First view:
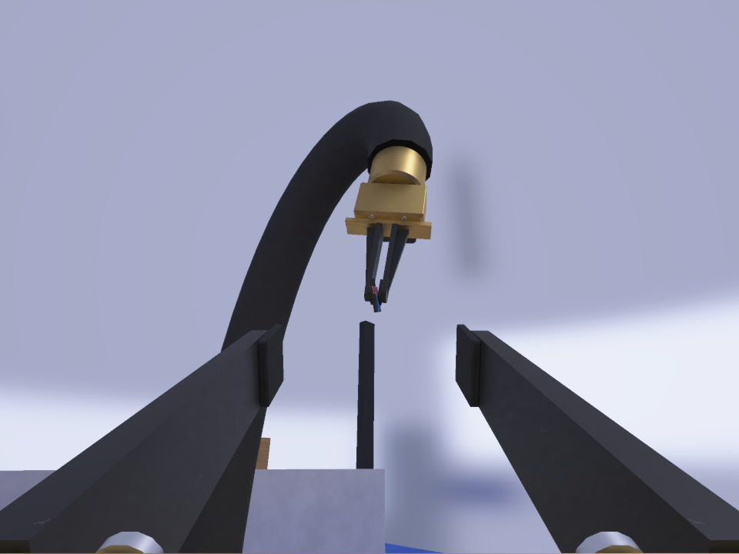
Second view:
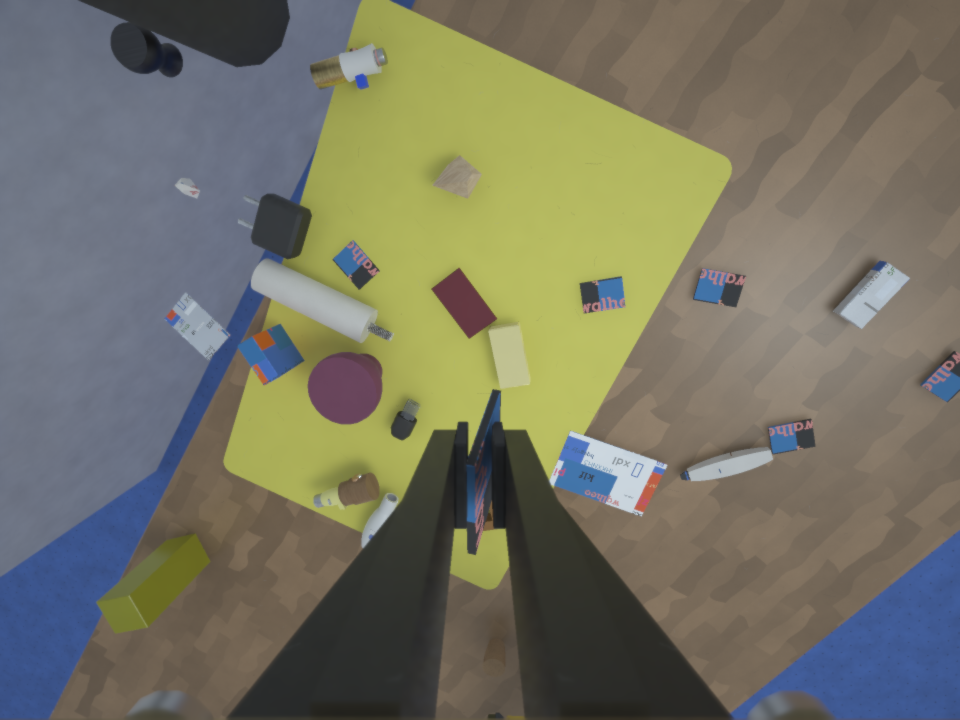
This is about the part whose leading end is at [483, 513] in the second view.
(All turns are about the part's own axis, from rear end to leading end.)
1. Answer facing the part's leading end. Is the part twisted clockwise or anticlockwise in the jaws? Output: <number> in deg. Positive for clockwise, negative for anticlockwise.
-14.5
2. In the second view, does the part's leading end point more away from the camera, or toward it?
away
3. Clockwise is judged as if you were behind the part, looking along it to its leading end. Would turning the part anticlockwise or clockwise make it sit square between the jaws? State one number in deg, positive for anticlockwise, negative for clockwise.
14.5
